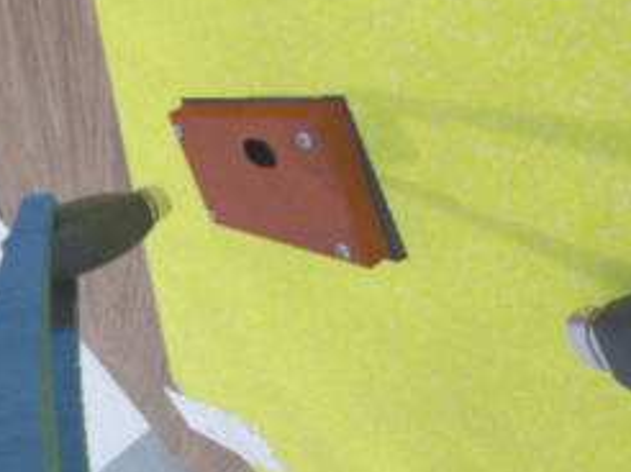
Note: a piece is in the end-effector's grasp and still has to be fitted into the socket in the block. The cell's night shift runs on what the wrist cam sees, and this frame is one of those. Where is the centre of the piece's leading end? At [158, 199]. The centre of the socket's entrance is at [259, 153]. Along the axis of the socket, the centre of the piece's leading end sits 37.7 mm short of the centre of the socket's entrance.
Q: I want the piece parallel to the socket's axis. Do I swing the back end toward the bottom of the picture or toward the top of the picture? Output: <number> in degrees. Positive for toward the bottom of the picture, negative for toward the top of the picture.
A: 7

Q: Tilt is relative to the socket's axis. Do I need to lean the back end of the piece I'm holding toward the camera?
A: No.

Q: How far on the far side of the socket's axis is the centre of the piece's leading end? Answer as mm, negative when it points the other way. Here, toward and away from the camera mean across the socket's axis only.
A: -14

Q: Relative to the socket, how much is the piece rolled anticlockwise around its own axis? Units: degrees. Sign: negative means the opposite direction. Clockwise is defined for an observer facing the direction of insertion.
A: 5

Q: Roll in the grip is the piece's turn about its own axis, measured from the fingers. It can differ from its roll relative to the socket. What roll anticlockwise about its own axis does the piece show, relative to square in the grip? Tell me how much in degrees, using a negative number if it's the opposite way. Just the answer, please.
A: 18
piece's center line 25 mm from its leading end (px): [65, 240]
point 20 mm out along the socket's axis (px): [202, 189]
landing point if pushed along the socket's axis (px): [276, 127]
